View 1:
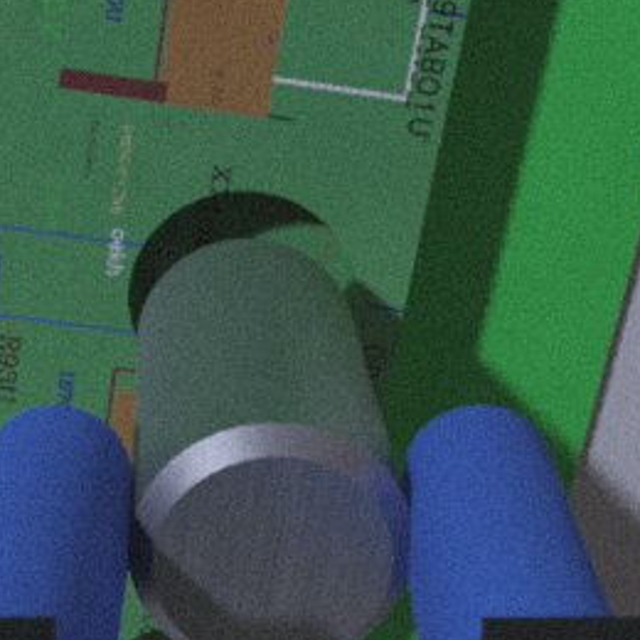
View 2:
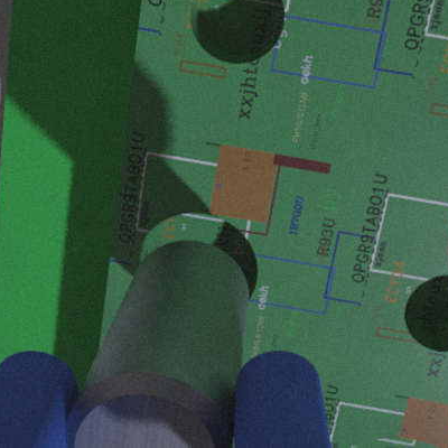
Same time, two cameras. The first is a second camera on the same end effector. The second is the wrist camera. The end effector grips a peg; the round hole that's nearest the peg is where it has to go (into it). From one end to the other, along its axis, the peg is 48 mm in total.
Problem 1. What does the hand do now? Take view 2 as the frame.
It's lined up and straight, so slide it straight in.
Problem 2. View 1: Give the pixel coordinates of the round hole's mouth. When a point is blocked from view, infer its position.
(242, 298)
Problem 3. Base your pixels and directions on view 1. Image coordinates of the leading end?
(245, 332)
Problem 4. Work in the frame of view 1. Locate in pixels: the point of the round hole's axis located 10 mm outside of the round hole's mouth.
(245, 333)
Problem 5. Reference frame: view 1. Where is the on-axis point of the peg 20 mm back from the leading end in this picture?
(254, 412)
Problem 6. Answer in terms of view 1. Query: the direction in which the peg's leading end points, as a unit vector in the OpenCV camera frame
[-0.06, -0.36, 0.93]
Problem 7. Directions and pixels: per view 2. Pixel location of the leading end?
(191, 289)
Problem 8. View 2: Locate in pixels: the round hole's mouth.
(196, 270)
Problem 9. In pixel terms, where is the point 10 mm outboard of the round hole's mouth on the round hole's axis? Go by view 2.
(191, 292)
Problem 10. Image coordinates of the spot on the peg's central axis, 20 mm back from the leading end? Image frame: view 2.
(176, 344)
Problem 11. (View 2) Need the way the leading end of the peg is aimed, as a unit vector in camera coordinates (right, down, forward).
[0.06, -0.27, 0.96]
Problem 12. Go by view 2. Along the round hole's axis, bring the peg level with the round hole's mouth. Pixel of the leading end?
(196, 269)
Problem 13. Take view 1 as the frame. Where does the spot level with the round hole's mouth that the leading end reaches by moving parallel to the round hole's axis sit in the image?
(242, 300)
